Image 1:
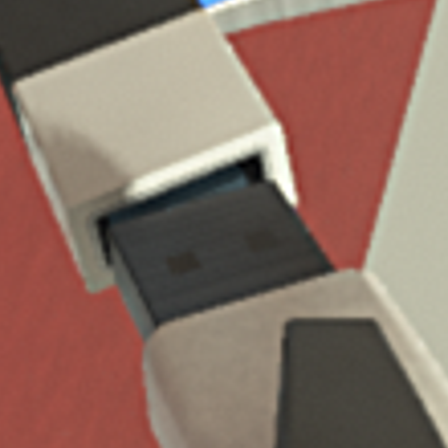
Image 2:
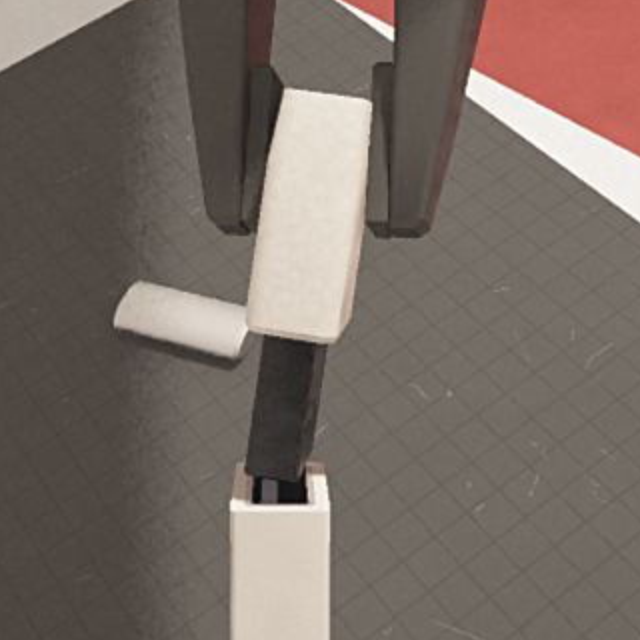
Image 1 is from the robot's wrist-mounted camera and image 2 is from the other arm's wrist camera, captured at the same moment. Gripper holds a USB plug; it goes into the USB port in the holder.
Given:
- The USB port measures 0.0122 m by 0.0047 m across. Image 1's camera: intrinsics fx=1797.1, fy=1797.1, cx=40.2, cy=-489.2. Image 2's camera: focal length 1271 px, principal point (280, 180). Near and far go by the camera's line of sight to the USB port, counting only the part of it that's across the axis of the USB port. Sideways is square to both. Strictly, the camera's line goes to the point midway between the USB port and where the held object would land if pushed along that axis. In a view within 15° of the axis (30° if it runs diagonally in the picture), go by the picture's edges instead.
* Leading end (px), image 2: (279, 463)
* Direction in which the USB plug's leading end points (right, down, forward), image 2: [-0.14, 0.99, 0.03]
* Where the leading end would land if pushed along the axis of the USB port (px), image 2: (279, 485)

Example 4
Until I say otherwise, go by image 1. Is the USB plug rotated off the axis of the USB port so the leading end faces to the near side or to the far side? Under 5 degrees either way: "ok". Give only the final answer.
Far side

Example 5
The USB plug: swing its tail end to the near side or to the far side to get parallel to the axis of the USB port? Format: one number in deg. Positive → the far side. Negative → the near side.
+8.0
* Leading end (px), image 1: (195, 229)
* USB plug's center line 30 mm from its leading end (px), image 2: (329, 119)
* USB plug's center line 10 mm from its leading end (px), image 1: (250, 325)

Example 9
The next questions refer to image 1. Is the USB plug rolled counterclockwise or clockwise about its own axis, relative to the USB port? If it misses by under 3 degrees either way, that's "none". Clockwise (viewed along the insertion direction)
Clockwise

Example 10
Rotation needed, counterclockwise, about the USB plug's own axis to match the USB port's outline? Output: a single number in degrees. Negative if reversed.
+7.8
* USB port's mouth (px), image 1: (184, 208)
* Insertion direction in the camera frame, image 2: [0.00, 1.00, 0.03]
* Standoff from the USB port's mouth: 1.9 mm

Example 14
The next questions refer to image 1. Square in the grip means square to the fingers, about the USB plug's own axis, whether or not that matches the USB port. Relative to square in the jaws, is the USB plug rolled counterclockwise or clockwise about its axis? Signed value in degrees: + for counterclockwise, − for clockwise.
+5.1
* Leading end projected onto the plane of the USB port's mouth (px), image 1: (184, 209)
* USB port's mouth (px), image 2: (279, 485)
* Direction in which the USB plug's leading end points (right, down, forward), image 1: [-0.26, -0.22, 0.94]
